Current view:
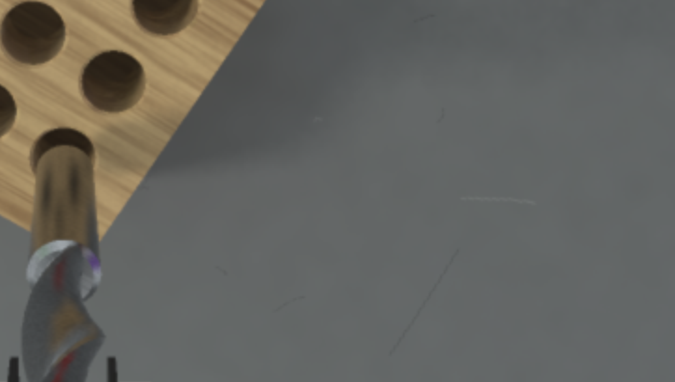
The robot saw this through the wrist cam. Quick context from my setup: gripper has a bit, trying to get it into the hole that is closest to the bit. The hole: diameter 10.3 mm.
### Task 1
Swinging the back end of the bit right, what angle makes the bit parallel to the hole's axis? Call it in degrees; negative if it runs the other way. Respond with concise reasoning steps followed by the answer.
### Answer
Leading end at [65, 170]
50 mm back along its center line: [63, 341]
If it were straight, that would be at [61, 339]
The difference has a component of 2.3 px right
At about 9.49 px/mm, that's 2.3 / 9.49 = 0.2 mm
Its back end leans asin(0.2 / 50) = 0° that way
Final answer: 0

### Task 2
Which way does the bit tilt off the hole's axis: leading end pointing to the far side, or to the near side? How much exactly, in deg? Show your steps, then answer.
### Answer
Leading end at [65, 170]
50 mm back along its center line: [63, 341]
If it were straight, that would be at [61, 339]
The difference has a component of 2.1 px to the far side
At about 8.42 px/mm, that's 2.1 / 8.42 = 0.2 mm
Its back end leans asin(0.2 / 50) = 0° that way
Final answer: 0°

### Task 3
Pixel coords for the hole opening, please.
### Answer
[64, 158]

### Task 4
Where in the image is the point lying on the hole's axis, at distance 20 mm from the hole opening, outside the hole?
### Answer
[62, 206]

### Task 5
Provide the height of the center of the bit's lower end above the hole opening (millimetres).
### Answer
5.7

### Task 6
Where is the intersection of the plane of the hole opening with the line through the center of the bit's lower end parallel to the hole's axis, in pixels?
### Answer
[65, 158]
